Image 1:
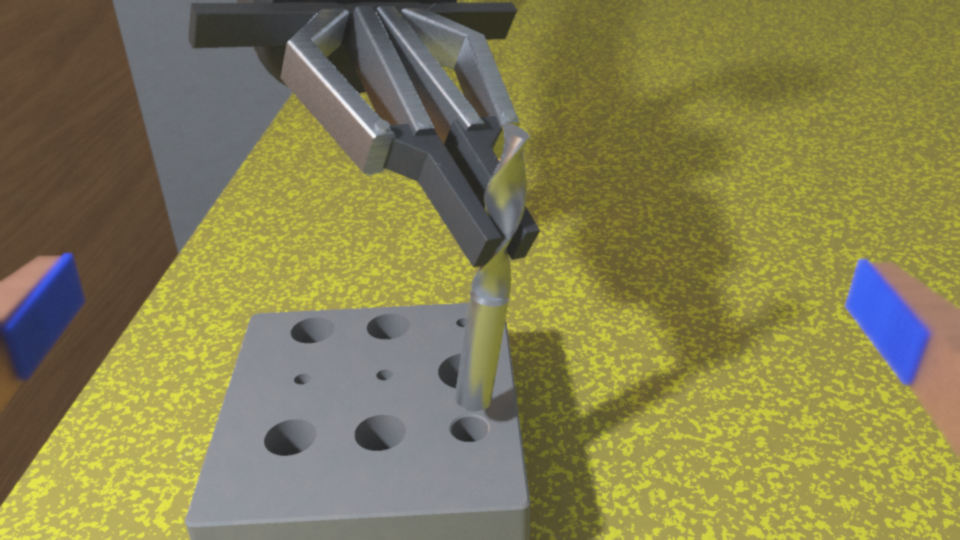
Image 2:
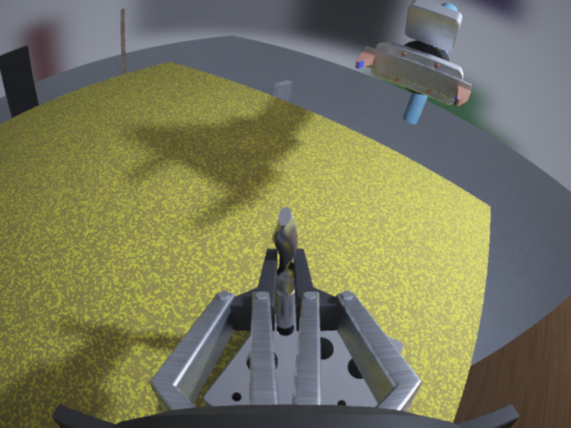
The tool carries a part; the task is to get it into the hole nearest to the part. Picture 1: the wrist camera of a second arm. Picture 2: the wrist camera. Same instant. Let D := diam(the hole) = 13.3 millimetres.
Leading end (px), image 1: (472, 401)
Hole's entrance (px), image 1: (469, 427)
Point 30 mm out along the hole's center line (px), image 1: (466, 362)
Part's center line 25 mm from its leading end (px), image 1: (481, 343)
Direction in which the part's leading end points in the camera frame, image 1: [-0.13, 0.87, 0.49]
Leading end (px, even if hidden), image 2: (285, 321)
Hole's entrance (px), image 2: (284, 327)
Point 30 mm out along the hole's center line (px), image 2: (291, 310)
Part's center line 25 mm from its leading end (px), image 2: (284, 303)
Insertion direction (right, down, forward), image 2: [-0.16, 0.72, 0.68]
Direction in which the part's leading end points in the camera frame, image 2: [0.00, 0.75, 0.66]
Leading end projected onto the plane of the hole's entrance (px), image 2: (282, 327)
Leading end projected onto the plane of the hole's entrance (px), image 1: (473, 425)
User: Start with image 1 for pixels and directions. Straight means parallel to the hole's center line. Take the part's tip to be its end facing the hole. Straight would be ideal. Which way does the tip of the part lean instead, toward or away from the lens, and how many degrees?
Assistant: Toward the lens, 3°
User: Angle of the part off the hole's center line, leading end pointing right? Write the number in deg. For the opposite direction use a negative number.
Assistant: -9
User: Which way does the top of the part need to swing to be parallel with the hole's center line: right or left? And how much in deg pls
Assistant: 9 degrees left
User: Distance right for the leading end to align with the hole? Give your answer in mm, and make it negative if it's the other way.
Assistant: -1
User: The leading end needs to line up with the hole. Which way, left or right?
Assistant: Left
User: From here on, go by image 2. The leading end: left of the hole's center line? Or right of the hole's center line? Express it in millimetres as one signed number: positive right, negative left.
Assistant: -2
